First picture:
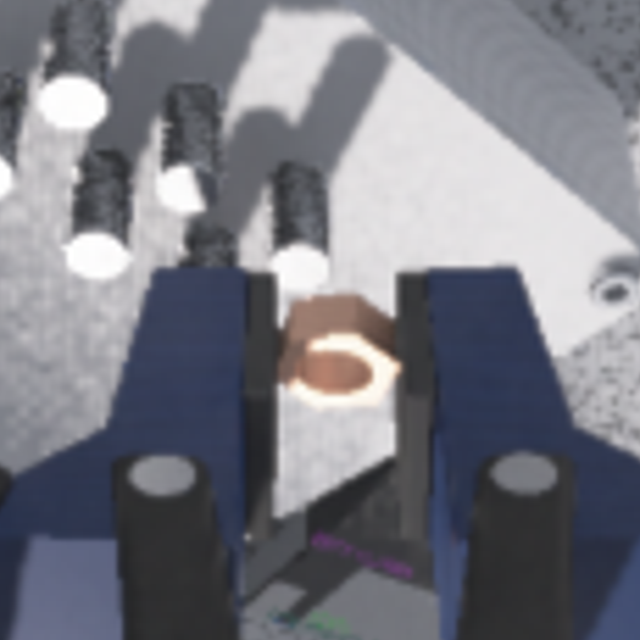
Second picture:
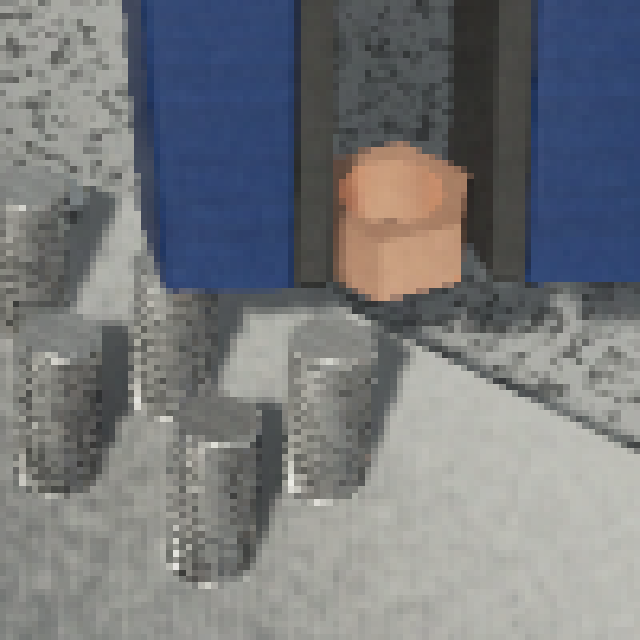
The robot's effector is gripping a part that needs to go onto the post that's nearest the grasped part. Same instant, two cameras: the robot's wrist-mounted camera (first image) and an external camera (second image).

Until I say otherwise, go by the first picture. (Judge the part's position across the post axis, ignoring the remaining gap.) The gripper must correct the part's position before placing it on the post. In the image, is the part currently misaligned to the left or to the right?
To the right
